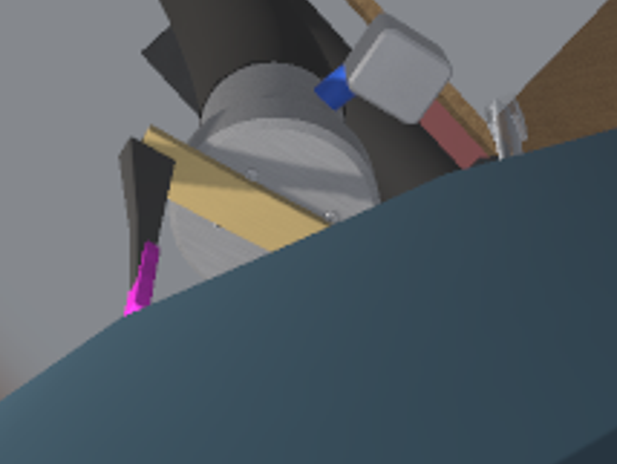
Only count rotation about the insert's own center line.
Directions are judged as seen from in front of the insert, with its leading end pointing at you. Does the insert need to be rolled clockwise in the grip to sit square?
no
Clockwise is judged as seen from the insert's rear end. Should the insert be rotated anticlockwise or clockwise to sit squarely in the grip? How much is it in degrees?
clockwise, 23.3°
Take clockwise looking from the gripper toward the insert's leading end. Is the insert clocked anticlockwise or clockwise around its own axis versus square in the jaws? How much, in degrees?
anticlockwise, 23.3°
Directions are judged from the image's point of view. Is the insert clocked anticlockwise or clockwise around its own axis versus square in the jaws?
anticlockwise
